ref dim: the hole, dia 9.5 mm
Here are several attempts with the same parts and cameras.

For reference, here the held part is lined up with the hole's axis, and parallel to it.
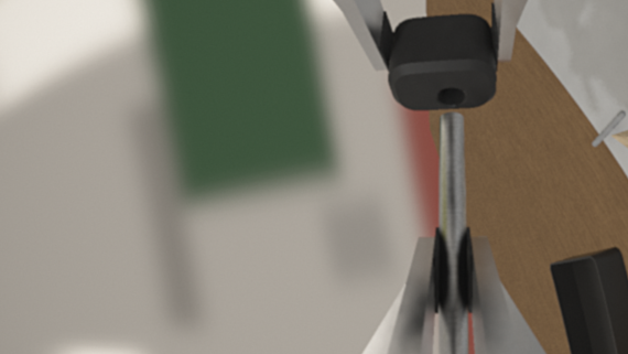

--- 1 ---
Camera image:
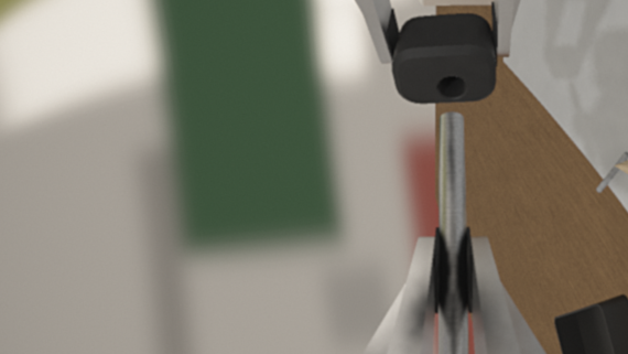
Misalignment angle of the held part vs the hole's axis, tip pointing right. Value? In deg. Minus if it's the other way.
-2

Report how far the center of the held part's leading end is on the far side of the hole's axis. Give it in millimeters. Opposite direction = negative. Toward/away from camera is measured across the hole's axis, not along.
2.0

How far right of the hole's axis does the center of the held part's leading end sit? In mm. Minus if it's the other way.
0.1

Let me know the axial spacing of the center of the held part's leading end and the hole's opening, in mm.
12.6

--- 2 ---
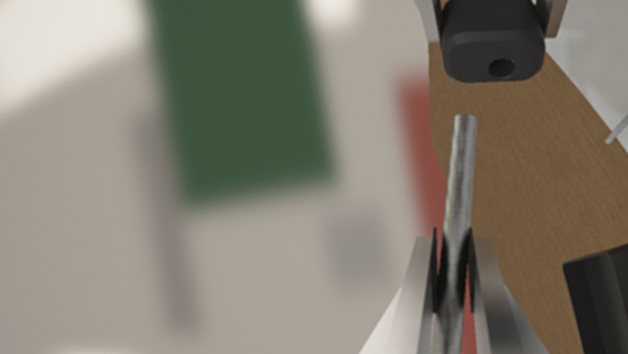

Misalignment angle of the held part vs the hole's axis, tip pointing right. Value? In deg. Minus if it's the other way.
5

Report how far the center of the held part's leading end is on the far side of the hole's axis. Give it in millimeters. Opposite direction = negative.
2.4

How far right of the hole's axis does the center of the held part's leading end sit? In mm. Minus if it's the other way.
-13.2

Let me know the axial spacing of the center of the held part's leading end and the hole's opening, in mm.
18.5

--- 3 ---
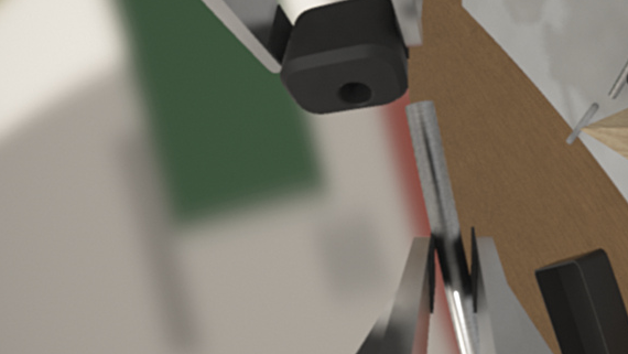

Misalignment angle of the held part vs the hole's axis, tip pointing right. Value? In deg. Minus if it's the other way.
-12

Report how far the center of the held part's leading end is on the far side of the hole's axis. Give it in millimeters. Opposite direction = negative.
-3.2

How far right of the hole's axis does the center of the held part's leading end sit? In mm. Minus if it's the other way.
17.0

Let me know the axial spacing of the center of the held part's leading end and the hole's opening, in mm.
5.7

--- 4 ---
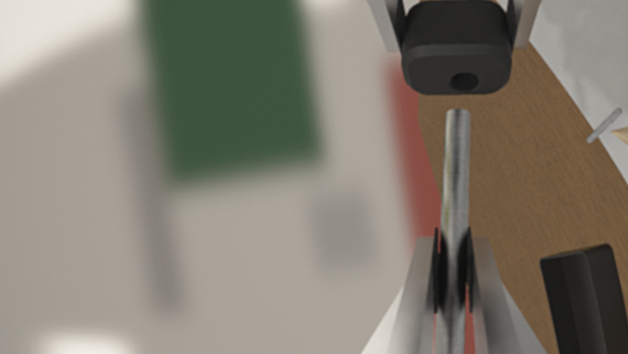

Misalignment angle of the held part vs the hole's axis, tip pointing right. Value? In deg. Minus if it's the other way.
2

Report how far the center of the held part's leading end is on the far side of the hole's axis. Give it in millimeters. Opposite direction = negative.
1.4

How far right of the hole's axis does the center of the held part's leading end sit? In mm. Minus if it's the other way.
-2.2

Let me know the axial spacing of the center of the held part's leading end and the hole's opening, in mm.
11.3

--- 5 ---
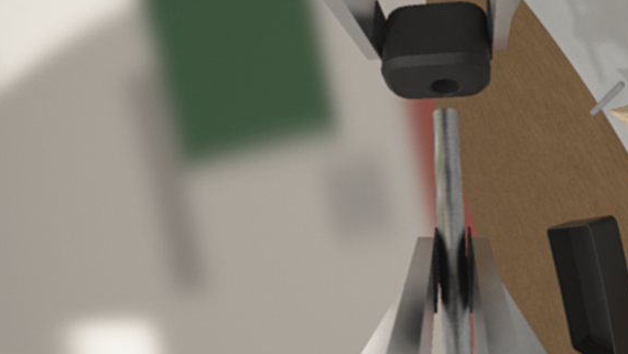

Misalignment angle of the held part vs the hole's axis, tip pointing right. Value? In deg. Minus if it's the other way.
-3

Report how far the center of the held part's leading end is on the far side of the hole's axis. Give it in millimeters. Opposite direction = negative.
-2.5

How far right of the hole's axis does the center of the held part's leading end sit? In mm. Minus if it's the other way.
-0.2

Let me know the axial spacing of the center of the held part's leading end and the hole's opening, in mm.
10.9

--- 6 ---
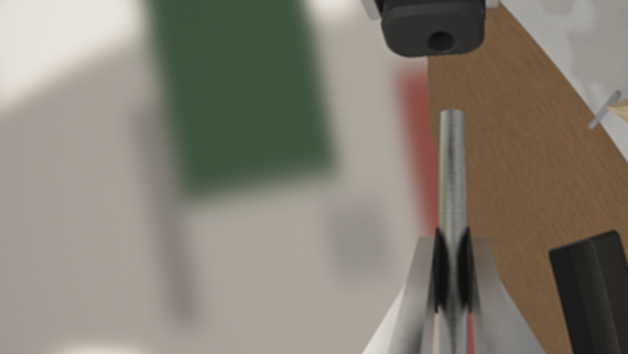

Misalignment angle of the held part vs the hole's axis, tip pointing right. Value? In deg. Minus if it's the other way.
0

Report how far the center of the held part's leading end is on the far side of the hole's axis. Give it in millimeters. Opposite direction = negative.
5.3

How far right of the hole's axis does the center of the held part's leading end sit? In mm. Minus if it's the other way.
3.2

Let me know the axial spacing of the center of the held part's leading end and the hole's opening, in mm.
26.6

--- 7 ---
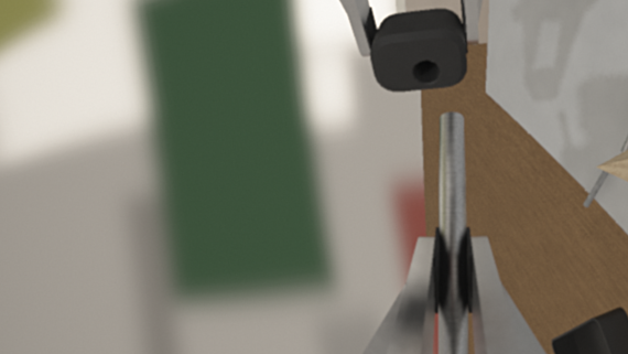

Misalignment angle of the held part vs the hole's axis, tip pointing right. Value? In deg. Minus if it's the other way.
1

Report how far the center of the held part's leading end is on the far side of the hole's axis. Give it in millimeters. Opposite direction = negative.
3.4

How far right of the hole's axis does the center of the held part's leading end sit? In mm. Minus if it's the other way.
8.3

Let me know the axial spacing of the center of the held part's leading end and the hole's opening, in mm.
22.9
